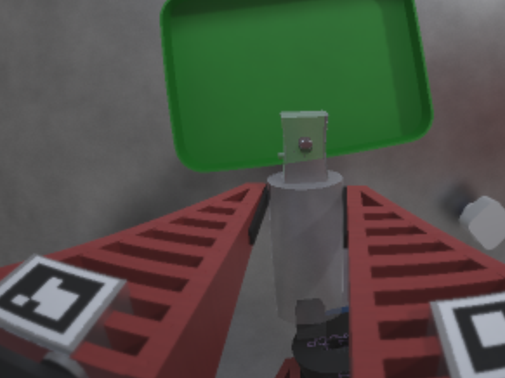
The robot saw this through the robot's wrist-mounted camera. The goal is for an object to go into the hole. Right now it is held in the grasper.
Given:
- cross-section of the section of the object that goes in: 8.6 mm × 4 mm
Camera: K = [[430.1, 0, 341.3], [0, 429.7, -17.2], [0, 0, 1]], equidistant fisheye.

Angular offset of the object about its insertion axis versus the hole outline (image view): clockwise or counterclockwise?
counterclockwise
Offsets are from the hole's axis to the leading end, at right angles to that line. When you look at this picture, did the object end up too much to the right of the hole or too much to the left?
left
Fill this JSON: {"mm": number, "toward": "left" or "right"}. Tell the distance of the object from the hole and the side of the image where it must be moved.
{"mm": 6.2, "toward": "right"}
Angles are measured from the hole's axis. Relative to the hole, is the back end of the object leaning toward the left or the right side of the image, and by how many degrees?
Toward the right side, 14 degrees
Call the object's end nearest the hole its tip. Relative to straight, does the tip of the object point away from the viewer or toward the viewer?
away
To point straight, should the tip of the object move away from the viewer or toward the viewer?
toward
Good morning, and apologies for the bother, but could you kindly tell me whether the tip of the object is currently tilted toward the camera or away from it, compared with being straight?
Away
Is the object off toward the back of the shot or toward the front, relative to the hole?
Toward the back
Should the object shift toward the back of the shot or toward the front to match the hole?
Toward the front
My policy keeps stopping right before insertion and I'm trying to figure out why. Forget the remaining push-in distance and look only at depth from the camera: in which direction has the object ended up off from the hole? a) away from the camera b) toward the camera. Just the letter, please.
a
